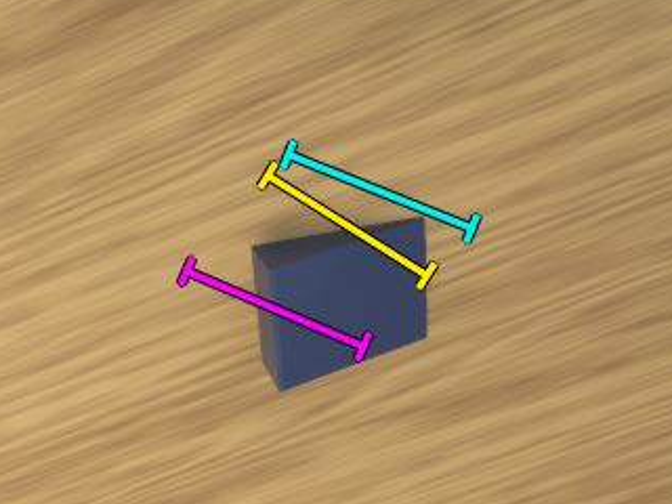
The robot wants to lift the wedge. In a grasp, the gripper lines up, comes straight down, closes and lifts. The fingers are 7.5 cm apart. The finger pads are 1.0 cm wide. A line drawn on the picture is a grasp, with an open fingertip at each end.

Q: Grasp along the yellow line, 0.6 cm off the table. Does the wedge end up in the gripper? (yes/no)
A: no
